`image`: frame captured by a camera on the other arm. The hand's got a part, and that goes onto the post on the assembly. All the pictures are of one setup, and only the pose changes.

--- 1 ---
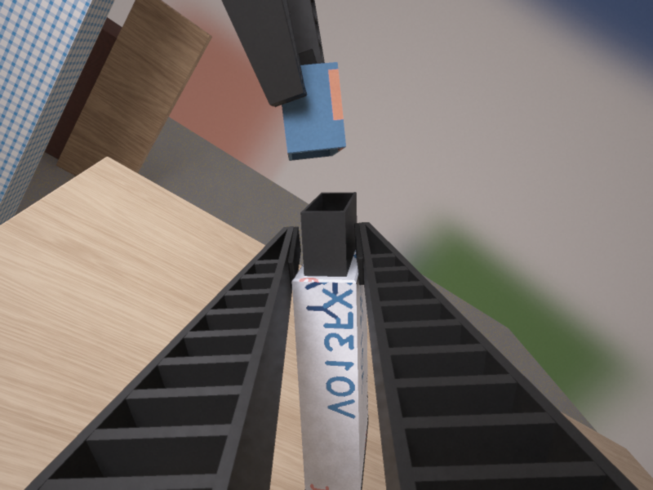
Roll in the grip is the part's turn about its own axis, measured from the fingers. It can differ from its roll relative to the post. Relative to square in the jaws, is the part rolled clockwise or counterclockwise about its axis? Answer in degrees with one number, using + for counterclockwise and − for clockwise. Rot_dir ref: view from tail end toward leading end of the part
14

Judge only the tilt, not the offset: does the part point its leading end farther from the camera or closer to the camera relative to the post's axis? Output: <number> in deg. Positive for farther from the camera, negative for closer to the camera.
-7

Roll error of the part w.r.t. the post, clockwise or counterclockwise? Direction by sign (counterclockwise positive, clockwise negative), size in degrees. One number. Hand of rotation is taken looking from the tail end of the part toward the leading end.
14

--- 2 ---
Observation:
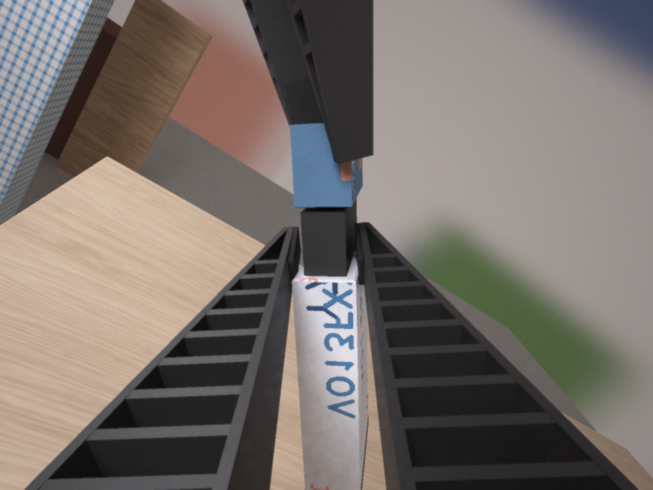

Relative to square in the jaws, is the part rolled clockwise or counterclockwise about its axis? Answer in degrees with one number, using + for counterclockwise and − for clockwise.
-24

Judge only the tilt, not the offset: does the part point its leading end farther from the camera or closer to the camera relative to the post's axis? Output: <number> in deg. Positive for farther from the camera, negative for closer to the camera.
0

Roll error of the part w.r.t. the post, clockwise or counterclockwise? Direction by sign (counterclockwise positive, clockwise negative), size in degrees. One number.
0

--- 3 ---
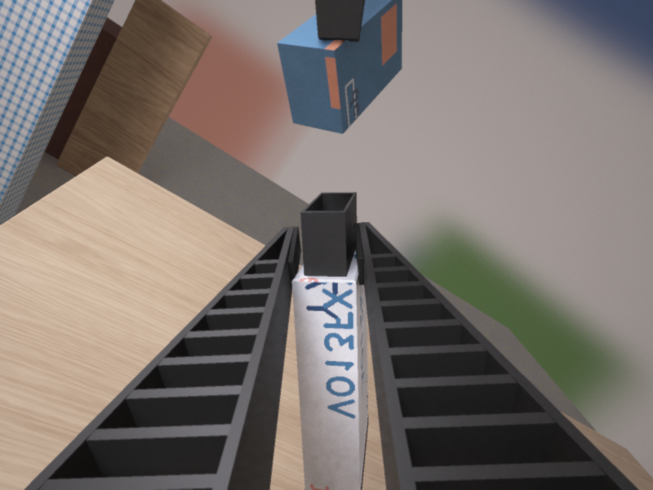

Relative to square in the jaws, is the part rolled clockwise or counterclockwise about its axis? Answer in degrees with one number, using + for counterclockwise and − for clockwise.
-27

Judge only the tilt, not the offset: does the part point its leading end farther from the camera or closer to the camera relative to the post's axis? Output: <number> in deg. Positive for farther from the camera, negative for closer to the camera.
31

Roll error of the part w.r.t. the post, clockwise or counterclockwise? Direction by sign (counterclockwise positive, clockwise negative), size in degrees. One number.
-24

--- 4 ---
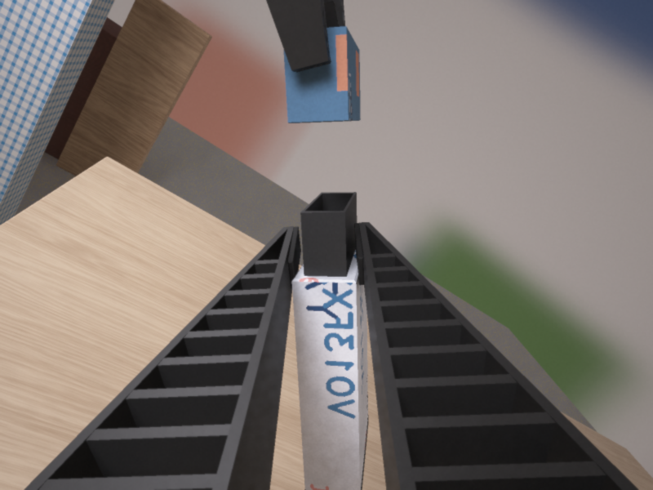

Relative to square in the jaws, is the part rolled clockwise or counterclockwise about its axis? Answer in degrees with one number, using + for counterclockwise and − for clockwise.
0

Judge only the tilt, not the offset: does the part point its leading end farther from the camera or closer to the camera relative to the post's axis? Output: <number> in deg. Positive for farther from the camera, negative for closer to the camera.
0

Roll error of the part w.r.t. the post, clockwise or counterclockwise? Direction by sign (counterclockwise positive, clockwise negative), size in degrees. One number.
0

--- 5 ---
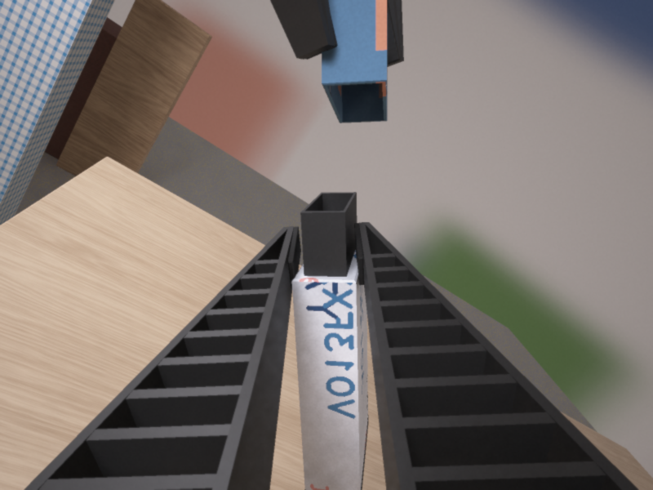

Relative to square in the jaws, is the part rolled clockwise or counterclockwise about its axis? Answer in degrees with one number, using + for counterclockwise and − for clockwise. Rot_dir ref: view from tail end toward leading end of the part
23

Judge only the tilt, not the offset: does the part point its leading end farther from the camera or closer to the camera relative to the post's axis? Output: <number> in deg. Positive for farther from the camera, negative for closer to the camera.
-15

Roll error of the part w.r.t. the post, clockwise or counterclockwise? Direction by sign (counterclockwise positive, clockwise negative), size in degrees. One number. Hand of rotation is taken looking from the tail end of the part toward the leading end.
1

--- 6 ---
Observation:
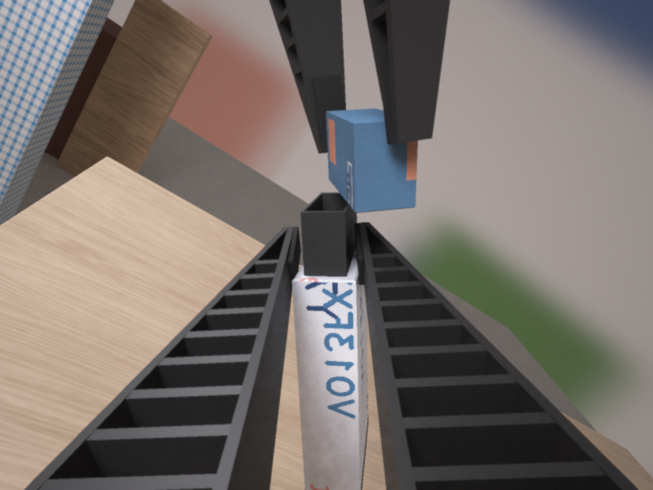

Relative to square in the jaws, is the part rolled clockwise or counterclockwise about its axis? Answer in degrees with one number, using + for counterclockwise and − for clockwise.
-13

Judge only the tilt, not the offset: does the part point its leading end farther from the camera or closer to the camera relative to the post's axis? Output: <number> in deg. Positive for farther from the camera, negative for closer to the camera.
6

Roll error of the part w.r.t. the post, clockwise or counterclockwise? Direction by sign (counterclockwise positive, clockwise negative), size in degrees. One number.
19

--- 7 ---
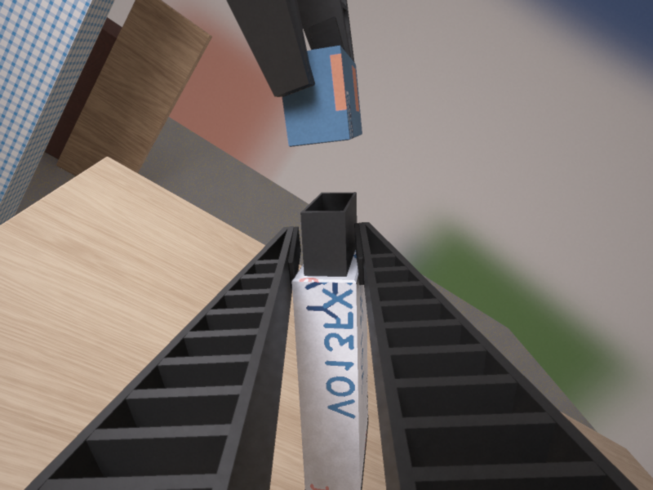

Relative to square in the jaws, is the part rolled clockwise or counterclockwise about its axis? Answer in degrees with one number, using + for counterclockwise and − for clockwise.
8

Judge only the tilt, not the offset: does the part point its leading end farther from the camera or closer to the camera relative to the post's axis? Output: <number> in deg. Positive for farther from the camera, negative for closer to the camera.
-1

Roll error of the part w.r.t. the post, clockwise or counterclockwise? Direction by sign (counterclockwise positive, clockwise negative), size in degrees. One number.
0
